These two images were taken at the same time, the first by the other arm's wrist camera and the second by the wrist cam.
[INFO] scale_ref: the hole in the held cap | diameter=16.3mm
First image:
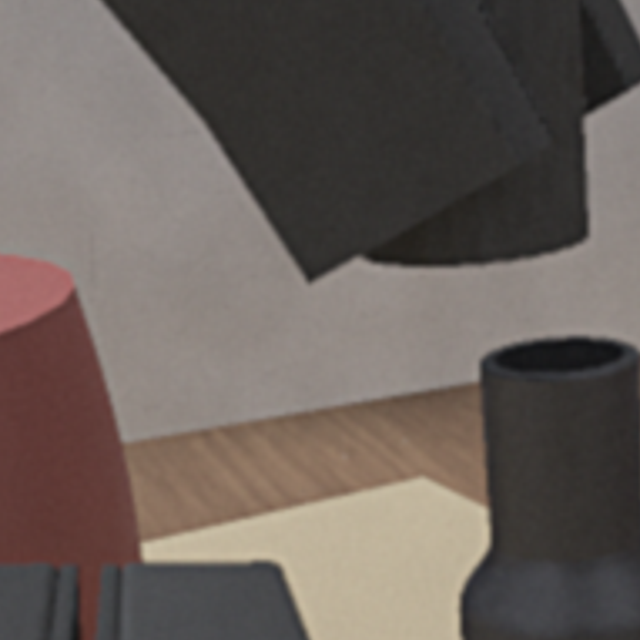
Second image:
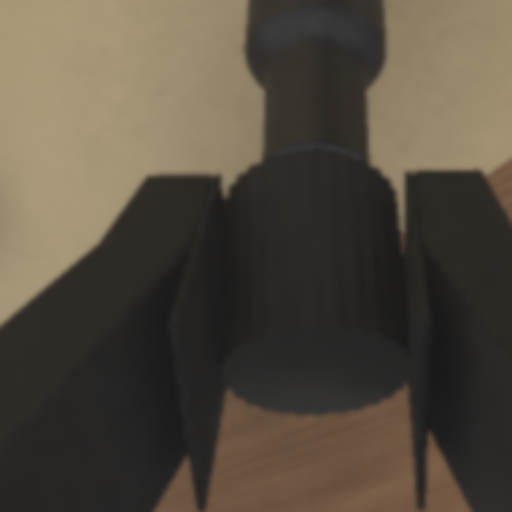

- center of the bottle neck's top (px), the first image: (559, 355)
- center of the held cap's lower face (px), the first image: (472, 244)
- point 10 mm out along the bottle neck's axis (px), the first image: (553, 244)
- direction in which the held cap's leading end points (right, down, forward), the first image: [0.10, 0.93, 0.34]
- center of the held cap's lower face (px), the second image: (310, 206)
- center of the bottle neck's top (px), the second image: (316, 177)
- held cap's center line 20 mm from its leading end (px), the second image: (316, 354)
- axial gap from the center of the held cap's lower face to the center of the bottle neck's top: 10.1 mm
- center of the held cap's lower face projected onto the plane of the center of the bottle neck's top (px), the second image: (310, 141)
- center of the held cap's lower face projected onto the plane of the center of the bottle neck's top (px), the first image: (479, 354)

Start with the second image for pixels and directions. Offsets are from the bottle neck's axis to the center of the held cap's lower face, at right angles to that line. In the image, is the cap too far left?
Yes

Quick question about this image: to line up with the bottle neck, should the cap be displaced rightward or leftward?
It should be displaced rightward.

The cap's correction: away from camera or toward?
Away from the camera.

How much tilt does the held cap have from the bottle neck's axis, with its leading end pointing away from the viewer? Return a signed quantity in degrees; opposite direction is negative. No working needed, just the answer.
1

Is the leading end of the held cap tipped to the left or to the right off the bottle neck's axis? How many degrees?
left, 1 degree

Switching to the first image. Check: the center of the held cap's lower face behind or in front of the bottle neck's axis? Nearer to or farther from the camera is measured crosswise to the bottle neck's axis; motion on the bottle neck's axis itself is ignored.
behind
